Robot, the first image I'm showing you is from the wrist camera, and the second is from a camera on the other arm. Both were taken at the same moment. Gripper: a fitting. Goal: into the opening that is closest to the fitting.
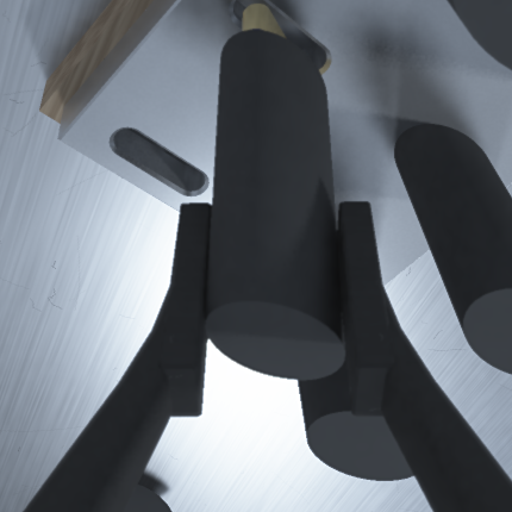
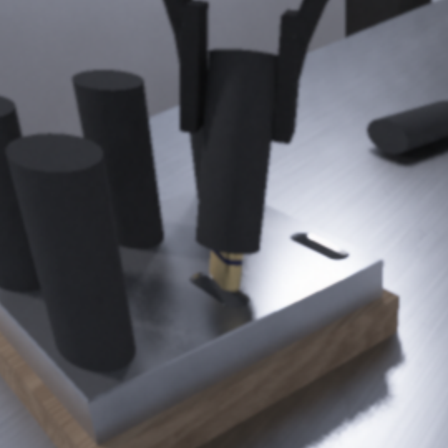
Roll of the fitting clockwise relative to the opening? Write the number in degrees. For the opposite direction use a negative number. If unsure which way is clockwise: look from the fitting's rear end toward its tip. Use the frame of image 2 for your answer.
23

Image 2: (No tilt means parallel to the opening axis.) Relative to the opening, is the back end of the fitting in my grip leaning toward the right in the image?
Yes

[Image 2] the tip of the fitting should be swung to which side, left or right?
right

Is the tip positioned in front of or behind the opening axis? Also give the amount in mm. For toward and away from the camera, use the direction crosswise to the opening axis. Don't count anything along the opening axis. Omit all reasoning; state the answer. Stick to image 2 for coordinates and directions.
in front, 0.7 mm

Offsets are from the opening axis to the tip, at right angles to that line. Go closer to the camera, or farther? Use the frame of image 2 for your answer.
Farther.

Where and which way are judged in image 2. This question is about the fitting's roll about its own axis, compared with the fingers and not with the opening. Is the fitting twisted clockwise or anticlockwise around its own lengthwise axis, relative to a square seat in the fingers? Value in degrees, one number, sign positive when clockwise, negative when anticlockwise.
-23

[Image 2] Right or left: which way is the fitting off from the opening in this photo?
It's off to the right.

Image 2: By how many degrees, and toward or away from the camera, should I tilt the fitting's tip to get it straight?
16 degrees, away from the camera.

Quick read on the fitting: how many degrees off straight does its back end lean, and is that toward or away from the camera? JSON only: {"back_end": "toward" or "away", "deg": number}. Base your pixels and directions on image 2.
{"back_end": "away", "deg": 16}

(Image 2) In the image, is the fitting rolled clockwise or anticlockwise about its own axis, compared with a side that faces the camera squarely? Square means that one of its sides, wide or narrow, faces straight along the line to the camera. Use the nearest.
anticlockwise

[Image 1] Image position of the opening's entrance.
(281, 36)

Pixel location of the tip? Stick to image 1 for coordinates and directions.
(275, 42)

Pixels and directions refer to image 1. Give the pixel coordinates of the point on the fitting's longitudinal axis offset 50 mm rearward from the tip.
(276, 227)

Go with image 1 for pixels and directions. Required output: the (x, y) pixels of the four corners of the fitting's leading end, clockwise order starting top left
(240, 9), (264, 0), (306, 72), (284, 79)

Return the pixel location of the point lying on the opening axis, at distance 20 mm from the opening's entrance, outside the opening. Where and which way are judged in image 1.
(293, 77)

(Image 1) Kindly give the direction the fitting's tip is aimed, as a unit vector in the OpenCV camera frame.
[-0.01, -0.82, 0.57]

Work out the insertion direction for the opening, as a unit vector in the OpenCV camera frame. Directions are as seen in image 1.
[-0.11, -0.60, 0.79]

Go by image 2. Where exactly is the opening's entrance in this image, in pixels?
(219, 289)

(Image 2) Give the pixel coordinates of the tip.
(223, 281)

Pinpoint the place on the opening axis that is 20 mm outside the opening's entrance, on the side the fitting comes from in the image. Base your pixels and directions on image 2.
(213, 236)

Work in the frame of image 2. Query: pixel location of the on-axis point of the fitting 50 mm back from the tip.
(237, 131)

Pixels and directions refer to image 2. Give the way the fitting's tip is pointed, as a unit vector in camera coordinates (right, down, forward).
[-0.11, 0.97, 0.20]

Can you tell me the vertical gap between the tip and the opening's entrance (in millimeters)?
3.3 mm

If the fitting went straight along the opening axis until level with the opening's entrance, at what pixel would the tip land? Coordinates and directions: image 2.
(224, 289)

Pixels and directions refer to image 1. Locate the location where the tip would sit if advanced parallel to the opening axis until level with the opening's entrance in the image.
(273, 35)

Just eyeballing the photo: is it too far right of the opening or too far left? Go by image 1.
It's too far left.

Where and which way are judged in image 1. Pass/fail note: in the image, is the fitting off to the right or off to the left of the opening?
Off to the left
